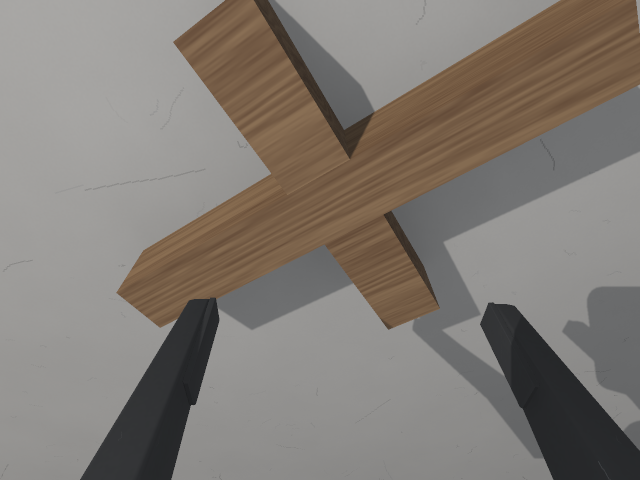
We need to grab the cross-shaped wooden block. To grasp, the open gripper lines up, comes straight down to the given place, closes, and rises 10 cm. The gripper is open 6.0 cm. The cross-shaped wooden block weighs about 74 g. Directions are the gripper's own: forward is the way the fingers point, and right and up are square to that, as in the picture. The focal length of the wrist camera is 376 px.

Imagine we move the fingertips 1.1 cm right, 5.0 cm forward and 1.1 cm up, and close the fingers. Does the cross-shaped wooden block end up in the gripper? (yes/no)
no

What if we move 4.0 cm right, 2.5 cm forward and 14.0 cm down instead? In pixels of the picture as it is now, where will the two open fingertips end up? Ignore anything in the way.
[345, 479] and [466, 479]

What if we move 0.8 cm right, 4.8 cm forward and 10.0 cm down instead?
[280, 387] and [404, 388]
